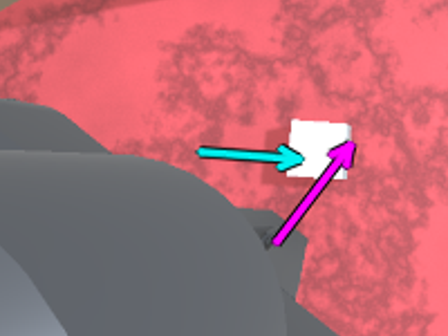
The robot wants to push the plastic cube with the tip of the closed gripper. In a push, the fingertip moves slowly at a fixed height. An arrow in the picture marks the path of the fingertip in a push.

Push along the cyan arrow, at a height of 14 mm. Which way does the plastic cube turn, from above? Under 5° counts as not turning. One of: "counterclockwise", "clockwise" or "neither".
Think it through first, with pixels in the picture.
The push goes from (200, 152) to (298, 159).
In the picture, it goes mostly right.
The center of mass is at (320, 150).
The push's line passes below the center of mass.
Pushing right, below the center of mass, turns it counterclockwise.
Answer: counterclockwise
